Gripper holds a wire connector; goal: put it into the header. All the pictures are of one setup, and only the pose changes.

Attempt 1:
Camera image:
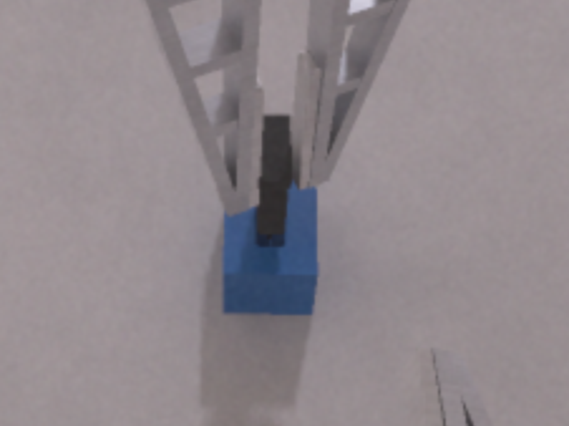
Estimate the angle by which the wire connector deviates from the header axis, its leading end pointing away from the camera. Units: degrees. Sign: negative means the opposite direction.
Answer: 0
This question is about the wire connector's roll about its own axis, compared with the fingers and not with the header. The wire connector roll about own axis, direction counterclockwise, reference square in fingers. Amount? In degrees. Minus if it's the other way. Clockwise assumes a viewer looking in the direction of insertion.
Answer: -24
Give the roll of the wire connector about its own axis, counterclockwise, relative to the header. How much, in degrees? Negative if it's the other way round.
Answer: 0

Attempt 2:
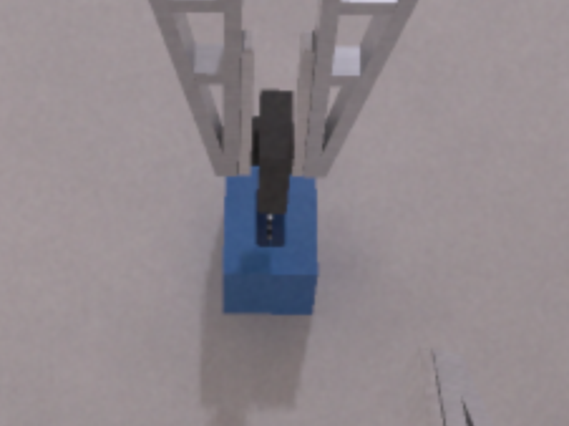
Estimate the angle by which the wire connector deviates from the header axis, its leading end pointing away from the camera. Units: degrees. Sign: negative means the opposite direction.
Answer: 0
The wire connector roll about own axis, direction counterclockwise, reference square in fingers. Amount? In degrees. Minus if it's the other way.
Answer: 0
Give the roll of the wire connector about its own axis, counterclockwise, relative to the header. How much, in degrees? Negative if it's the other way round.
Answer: 0

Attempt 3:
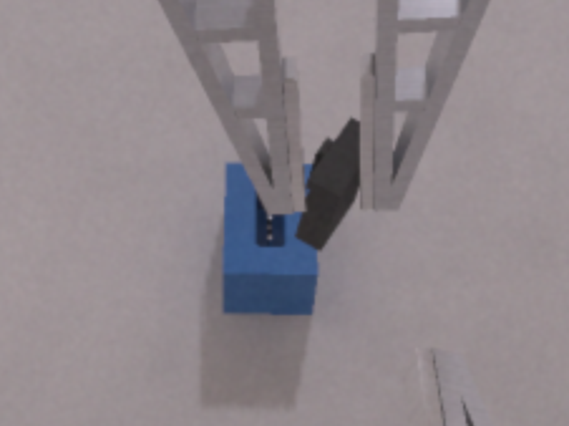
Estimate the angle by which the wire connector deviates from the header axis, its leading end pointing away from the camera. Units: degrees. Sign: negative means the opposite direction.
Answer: 0
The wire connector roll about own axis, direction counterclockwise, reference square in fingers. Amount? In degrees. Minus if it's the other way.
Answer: -30
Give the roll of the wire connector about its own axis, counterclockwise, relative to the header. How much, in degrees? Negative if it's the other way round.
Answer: -30

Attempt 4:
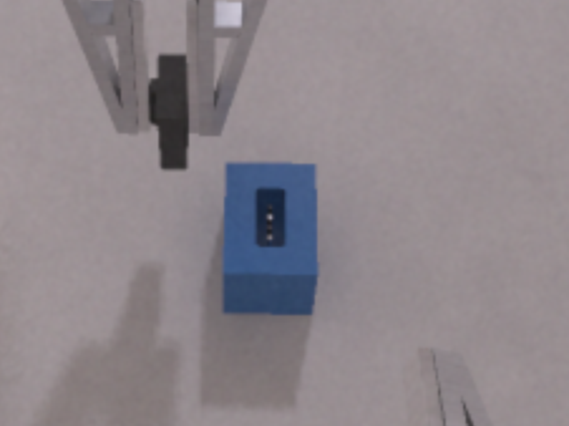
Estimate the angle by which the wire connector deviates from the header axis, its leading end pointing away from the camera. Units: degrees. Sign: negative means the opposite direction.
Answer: +3
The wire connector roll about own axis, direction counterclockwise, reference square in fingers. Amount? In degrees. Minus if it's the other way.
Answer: 0
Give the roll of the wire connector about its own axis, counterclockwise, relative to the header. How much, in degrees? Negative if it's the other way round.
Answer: 0

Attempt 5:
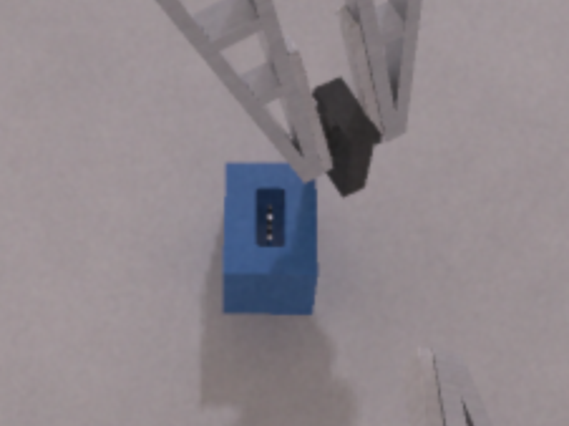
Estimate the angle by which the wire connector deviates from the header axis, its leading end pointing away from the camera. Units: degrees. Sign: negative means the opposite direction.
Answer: +2
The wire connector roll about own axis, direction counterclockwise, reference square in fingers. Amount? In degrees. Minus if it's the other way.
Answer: +4
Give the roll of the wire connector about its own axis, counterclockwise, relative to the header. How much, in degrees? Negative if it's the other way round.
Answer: +29

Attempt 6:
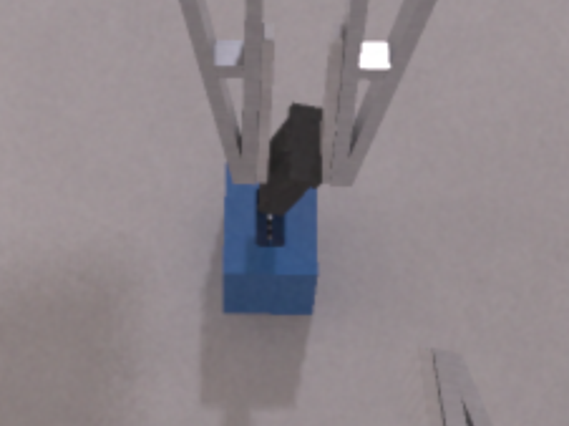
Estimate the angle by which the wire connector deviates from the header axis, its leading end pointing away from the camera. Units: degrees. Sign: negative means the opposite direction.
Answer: +11
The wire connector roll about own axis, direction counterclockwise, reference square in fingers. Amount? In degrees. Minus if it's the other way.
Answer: -2
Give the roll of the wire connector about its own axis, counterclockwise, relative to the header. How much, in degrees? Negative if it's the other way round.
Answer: 0

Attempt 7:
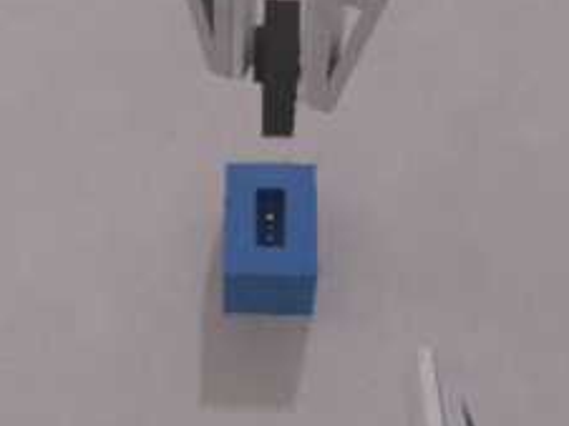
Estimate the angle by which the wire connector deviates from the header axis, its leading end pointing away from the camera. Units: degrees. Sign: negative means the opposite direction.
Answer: 0
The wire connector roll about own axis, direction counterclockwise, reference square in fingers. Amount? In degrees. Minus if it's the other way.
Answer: +23
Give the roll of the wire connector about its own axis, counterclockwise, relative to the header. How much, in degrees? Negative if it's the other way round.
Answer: 0
